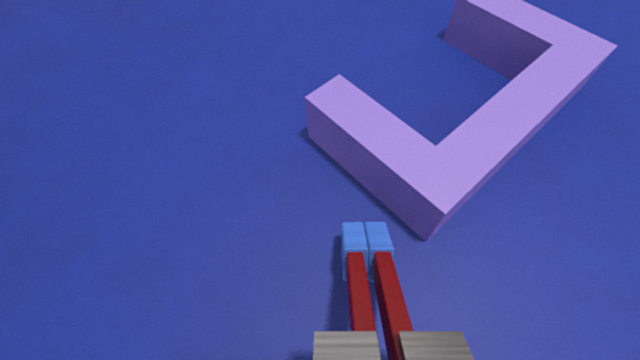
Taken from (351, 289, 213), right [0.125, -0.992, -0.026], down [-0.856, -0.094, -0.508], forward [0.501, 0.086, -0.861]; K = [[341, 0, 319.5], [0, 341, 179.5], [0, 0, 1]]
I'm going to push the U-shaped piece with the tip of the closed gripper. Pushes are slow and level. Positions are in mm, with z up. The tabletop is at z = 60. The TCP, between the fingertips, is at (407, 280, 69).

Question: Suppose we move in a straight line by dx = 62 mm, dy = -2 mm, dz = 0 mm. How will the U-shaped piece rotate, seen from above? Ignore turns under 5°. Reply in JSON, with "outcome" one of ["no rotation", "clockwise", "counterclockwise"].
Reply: {"outcome": "clockwise"}

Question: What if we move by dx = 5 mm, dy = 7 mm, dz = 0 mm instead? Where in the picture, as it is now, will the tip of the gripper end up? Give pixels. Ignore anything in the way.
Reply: (348, 225)

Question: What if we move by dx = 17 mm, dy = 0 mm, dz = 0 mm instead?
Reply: (365, 203)

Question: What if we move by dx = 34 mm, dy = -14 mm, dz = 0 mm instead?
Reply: (396, 175)

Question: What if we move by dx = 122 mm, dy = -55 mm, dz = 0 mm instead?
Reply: (465, 58)
